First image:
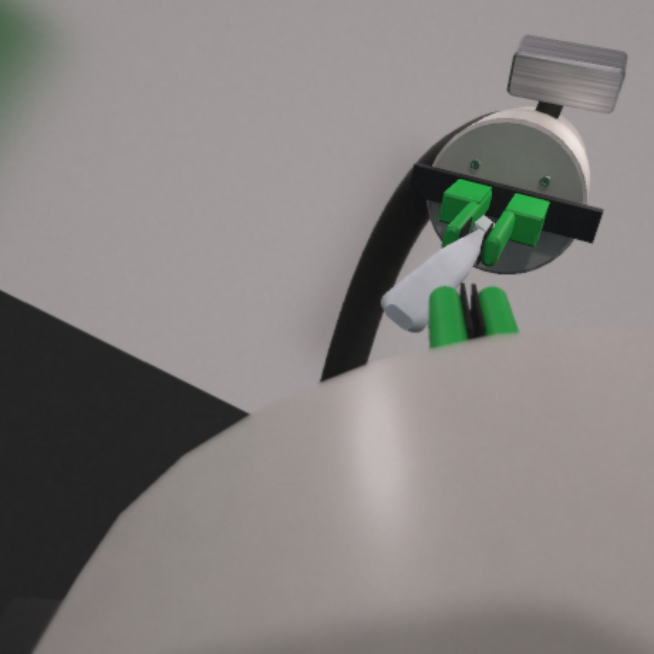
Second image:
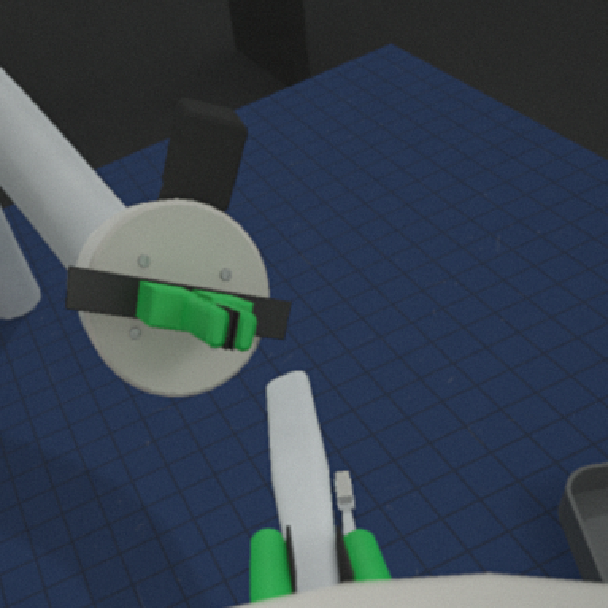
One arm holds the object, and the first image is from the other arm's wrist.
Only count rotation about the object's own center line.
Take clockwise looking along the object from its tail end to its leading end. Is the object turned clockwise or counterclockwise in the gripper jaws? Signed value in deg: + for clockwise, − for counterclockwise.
-23
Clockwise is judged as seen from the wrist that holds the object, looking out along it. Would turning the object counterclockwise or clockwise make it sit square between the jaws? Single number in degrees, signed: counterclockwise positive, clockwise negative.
-23
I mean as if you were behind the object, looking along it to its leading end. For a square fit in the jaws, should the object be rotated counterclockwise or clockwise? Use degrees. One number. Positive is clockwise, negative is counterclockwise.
+23
